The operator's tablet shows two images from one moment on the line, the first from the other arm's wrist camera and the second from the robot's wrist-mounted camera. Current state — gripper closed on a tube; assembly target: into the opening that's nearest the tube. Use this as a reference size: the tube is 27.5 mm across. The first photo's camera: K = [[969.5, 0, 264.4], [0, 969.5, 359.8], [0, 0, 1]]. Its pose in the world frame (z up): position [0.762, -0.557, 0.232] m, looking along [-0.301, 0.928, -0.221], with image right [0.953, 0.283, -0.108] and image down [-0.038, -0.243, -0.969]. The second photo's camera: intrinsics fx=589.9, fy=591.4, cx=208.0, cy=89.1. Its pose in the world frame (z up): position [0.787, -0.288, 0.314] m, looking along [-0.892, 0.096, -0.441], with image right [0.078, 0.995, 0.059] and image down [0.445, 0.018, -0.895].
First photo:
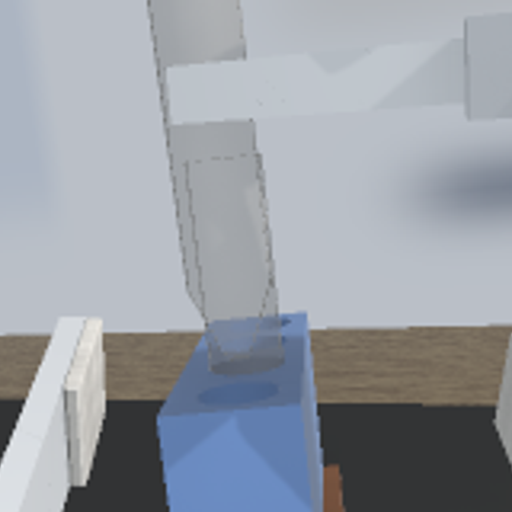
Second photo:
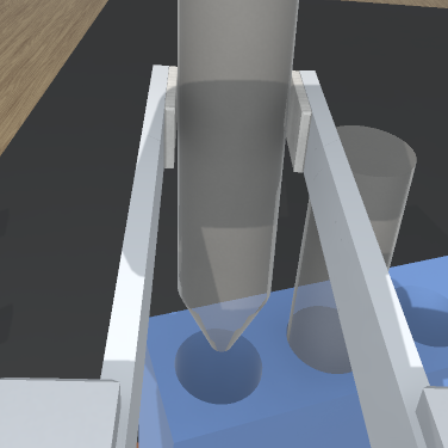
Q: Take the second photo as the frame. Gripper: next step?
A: Move the tube 1 mm to the far side. Then slide it straight in.

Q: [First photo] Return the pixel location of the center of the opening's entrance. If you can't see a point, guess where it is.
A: [238, 393]

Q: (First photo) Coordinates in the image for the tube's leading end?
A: [238, 359]

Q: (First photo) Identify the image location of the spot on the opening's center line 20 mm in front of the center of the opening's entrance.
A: [231, 334]

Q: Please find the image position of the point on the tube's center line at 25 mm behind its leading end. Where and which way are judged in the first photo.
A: [229, 284]

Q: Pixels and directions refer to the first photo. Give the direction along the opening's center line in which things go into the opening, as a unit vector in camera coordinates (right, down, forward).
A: [0.11, 0.97, 0.22]

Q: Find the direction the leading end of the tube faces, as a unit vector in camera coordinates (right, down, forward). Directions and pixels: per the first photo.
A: [0.11, 0.96, 0.25]

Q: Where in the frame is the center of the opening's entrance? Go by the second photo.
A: [218, 363]

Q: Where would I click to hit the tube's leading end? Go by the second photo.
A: [221, 342]

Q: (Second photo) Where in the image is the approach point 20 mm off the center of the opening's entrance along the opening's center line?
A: [222, 318]

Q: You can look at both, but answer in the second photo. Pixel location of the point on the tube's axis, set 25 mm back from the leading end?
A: [224, 282]

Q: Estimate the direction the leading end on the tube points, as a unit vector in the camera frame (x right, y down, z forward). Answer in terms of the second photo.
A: [-0.02, 0.89, 0.45]

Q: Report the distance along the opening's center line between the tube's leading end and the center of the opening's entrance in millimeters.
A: 11 mm

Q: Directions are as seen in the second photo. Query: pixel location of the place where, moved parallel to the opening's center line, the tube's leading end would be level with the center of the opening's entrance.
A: [218, 367]

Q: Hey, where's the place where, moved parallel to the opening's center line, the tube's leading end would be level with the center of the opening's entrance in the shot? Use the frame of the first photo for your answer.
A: [242, 393]
